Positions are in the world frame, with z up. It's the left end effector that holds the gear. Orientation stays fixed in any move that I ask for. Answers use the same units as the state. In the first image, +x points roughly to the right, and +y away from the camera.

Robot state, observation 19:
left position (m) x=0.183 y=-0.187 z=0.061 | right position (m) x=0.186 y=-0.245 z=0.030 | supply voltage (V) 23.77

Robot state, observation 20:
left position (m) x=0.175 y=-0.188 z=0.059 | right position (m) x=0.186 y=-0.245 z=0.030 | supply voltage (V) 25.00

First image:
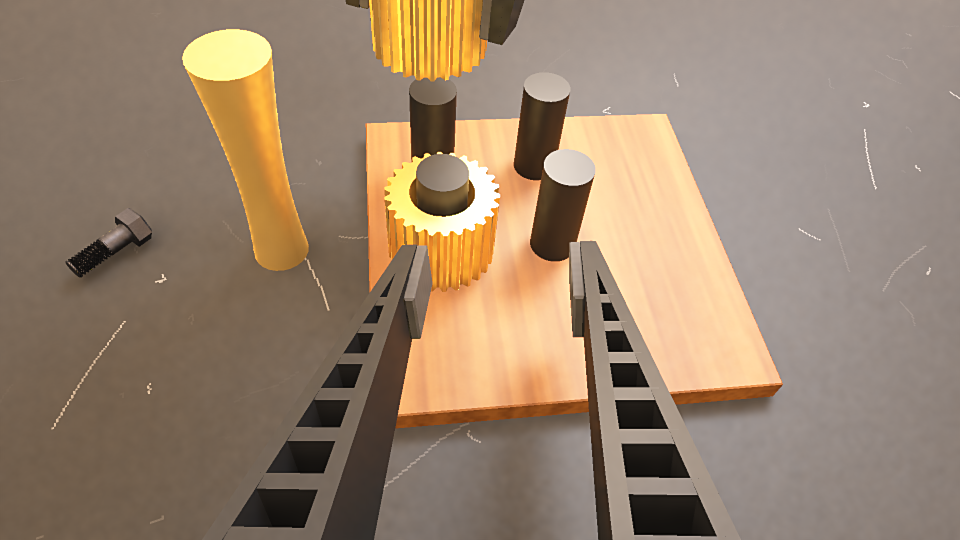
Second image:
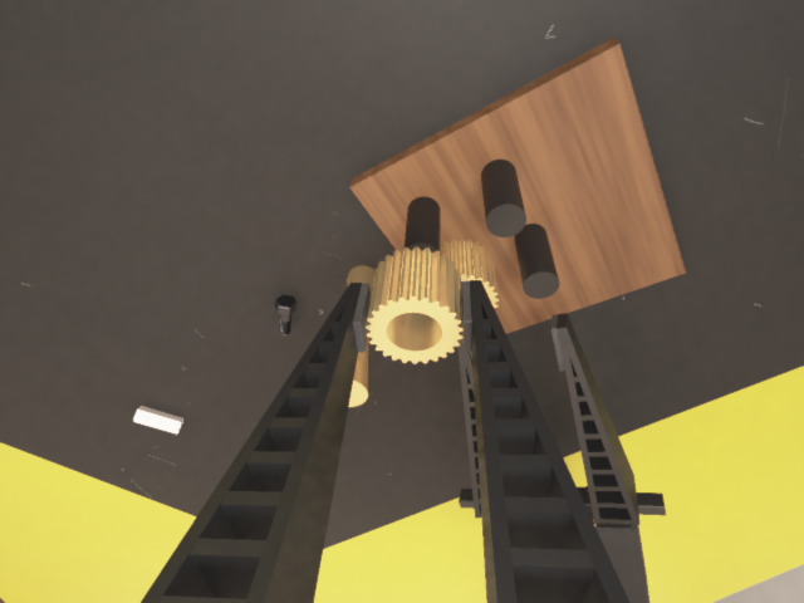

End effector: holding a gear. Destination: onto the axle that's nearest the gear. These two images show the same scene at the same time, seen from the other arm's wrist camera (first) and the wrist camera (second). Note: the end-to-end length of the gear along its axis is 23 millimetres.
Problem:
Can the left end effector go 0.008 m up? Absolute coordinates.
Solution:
x=0.175 y=-0.188 z=0.067
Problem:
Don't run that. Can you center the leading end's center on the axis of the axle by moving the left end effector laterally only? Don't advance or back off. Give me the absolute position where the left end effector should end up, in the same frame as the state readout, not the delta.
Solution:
x=0.176 y=-0.189 z=0.059
